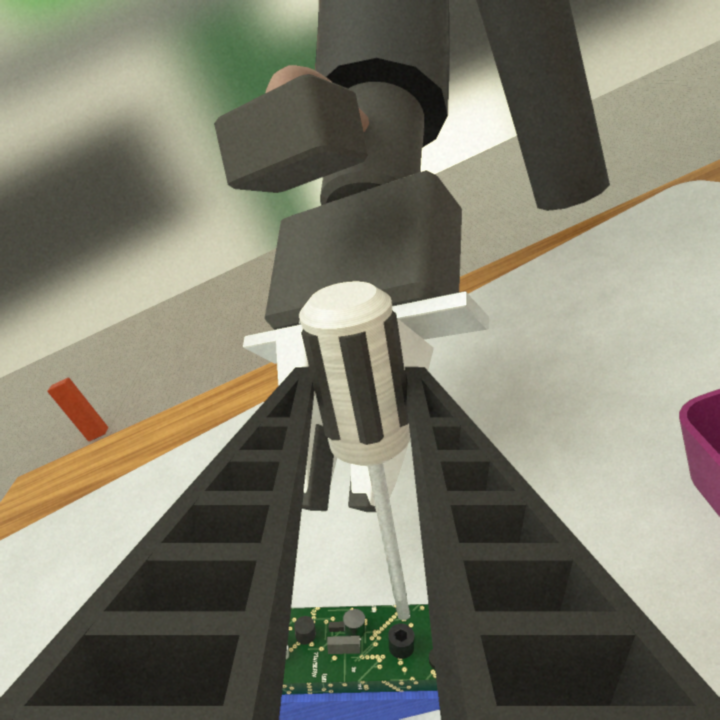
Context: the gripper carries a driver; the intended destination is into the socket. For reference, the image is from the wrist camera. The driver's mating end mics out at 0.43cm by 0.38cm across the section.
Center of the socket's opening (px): (401, 635)
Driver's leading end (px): (404, 615)
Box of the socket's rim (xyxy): [395, 629, 407, 641]
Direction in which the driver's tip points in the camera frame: [0.16, 0.86, 0.48]
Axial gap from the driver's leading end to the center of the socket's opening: 9 mm
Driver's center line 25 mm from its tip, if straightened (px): (404, 561)
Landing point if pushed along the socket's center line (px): (404, 632)
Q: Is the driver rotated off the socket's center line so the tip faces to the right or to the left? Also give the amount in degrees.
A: 7 degrees right
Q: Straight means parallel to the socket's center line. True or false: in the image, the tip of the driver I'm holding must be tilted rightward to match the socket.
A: False
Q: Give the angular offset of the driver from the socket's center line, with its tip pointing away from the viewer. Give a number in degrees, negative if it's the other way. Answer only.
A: +1
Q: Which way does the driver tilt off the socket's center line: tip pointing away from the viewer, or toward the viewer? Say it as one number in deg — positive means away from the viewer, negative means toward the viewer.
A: +1
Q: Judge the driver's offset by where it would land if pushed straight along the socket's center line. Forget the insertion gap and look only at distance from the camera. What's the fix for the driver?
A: Move it toward the camera.
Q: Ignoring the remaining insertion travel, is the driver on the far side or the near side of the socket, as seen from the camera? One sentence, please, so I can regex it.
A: It is on the far side.
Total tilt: 7 degrees
